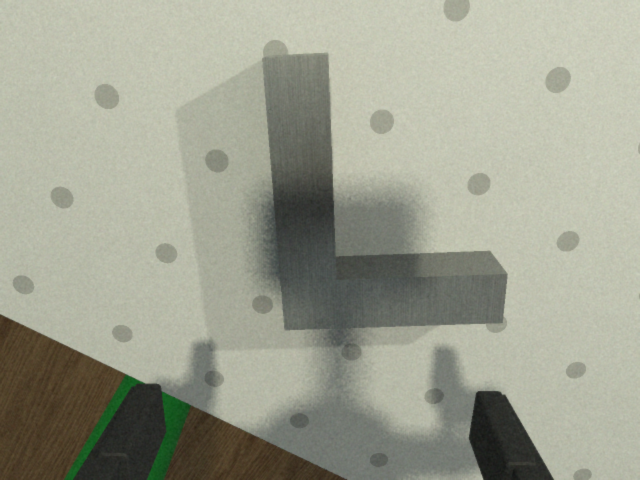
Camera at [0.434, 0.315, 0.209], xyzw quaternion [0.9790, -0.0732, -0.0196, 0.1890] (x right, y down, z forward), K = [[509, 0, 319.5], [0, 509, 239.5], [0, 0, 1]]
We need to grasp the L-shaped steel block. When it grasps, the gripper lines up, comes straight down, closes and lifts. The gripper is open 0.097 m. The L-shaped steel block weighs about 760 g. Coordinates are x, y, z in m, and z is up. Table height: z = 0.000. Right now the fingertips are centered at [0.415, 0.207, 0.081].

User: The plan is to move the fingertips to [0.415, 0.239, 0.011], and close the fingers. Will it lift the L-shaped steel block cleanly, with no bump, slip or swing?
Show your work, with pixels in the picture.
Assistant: Open fingertips: [192, 232] and [424, 237]
Their height above the table: 0.011 m
Way in: clear.
The fingers overlap it by 0.013 m from their tips.
Width at the pads: 0.023 m
Once gripped, the pads press on it head-on.
Weight: about 760 g
Center of mass: [350, 234], 0.017 m horizontally from the middle of where it's gripped
The pads can hold that.
Answer: Yes

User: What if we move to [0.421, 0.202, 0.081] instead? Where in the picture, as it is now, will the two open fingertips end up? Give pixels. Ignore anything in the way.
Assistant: [184, 418] and [489, 425]

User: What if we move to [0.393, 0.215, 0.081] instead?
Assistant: [90, 395] and [400, 402]

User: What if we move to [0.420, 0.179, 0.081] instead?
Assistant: [200, 472] and [490, 478]

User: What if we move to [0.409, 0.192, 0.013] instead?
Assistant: [203, 334] and [418, 338]
